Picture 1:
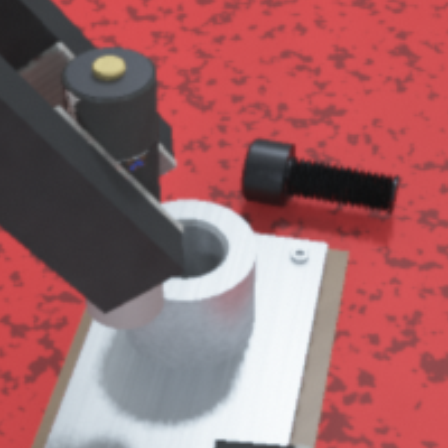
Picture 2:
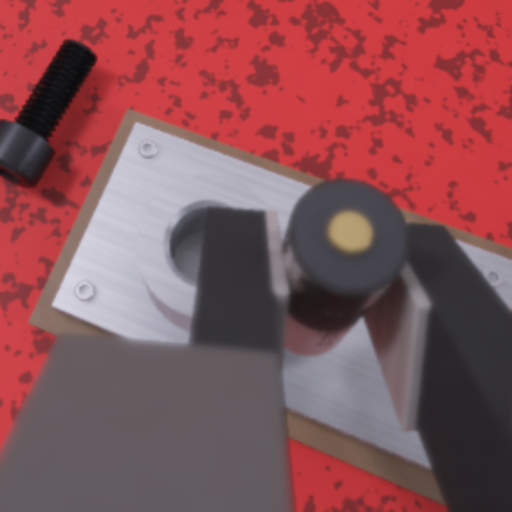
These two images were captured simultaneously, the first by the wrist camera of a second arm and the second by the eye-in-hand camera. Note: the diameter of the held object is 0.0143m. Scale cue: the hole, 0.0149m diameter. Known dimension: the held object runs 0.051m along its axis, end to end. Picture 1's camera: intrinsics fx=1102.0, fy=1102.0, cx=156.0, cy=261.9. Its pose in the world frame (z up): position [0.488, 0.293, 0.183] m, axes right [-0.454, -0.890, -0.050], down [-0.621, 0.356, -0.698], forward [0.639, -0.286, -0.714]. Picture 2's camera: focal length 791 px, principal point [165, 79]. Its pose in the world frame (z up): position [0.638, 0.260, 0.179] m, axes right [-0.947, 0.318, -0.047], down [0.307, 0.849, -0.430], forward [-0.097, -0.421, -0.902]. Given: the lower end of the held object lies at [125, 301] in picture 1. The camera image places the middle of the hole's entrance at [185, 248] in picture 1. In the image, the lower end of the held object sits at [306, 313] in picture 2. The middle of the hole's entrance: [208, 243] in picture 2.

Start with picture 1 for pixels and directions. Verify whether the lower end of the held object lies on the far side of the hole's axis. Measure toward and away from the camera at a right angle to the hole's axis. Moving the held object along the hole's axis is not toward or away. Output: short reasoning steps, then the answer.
Picture 1: lower end at [125, 301], hole at [185, 248]
Picture 2: lower end at [306, 313], hole at [208, 243]
Let g be the gap along the axis, d the offset away from picture 1's camera, and s the offset to the right in picture 1
s ≈ -12.2 mm
In picture 1 it looks -9.2 mm out along the axis: 0.71 g + 0.71 d + 0.03 s = -9.2
In picture 2 it looks 17.3 mm across the axis (right is positive): -1.0 d + 0.07 s = 17.3
Solving: g = 5.7 mm, d = -18.2 mm
=> No

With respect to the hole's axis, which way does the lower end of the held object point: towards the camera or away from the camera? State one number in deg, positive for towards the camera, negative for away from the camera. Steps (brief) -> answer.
If it were straight, the held object would be seen about 43° from end-on
It's seen about 43° from end-on
Its top leans 43 - 43 = 0°
=> 0

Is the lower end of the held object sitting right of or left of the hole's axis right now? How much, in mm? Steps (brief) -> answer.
Lower end at [125, 301], hole at [185, 248]
Gap along the axis ≈ 5.5 mm
Pushed straight in, it lands at [127, 321]
Its miss has a component of 63.9 px left
Scale that way ≈ 5.26 px/mm
Offset = 63.9 / 5.26 = 12.1 mm
=> 12.1 mm left
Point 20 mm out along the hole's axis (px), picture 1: [182, 170]
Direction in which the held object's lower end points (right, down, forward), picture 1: [0.03, 0.71, 0.70]
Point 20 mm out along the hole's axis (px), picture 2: [208, 214]
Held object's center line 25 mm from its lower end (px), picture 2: [323, 281]
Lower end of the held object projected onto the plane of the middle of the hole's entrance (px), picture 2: [303, 318]

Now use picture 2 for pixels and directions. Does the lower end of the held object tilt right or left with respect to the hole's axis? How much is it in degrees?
1 degree right
